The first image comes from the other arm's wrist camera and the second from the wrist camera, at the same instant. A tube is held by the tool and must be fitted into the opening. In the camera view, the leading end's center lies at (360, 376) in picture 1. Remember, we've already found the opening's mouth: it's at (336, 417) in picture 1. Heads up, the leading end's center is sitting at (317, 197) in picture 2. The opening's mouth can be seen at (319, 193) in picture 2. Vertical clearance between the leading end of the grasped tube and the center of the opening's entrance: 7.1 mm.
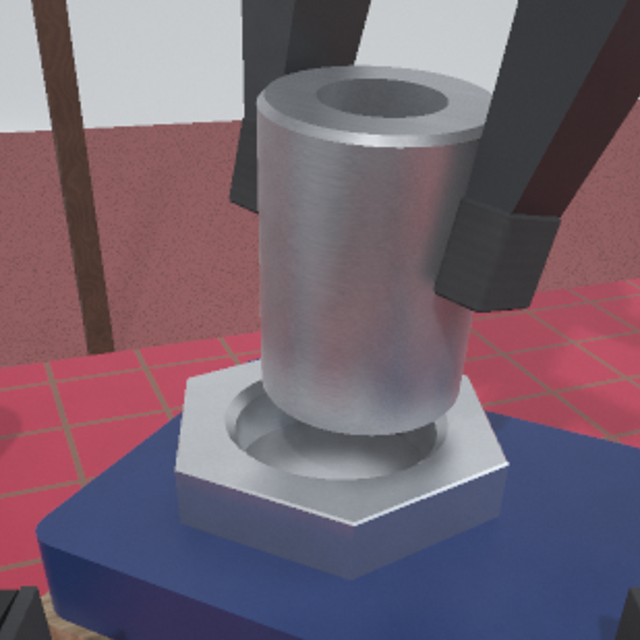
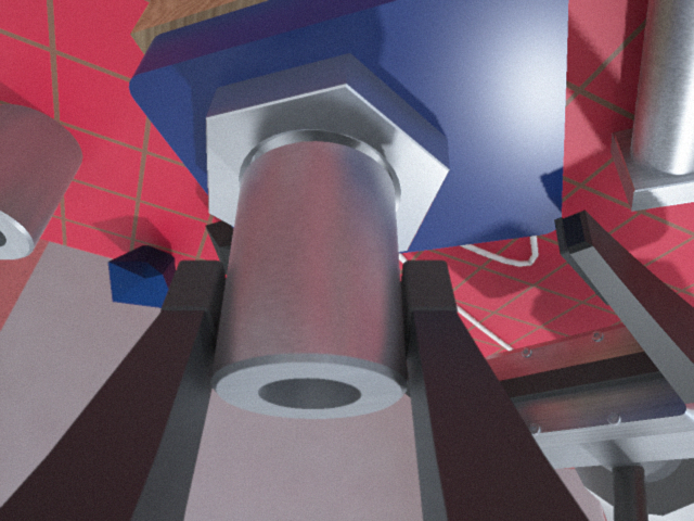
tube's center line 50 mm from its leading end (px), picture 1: (381, 103)
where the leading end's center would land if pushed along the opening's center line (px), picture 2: (320, 178)
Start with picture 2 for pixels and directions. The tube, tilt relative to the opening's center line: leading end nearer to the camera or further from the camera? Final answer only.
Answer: nearer
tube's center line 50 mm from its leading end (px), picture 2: (310, 390)
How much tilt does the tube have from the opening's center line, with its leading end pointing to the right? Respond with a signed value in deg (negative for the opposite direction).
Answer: -4.7
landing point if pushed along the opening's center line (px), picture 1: (359, 407)
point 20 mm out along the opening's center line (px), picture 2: (311, 252)
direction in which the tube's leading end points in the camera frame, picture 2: [0.00, -0.85, 0.53]
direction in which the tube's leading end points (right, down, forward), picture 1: [-0.04, 0.74, 0.68]
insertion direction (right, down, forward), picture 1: [-0.03, 0.80, 0.60]
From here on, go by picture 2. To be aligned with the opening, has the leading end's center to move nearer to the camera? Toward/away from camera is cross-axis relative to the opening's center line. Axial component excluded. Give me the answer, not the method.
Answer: no
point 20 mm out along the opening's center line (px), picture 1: (340, 322)
